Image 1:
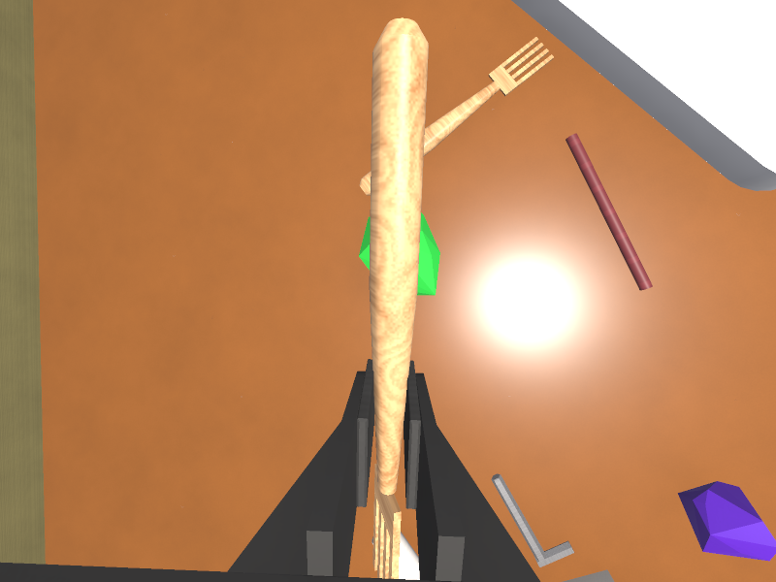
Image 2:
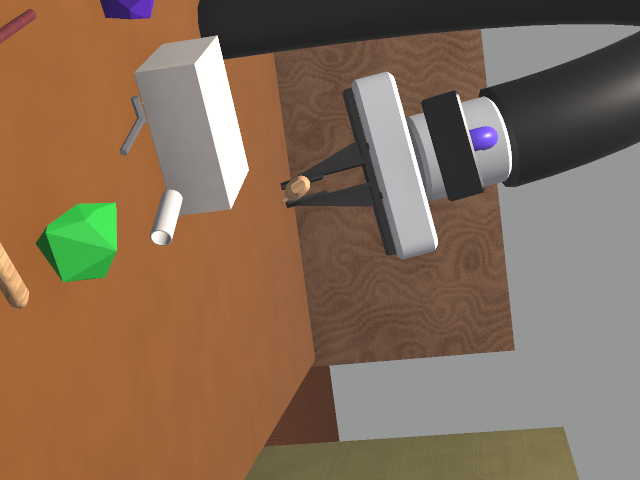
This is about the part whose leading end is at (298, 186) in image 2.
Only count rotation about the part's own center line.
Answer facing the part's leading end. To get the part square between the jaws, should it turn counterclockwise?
No
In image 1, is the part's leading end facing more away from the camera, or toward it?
Away
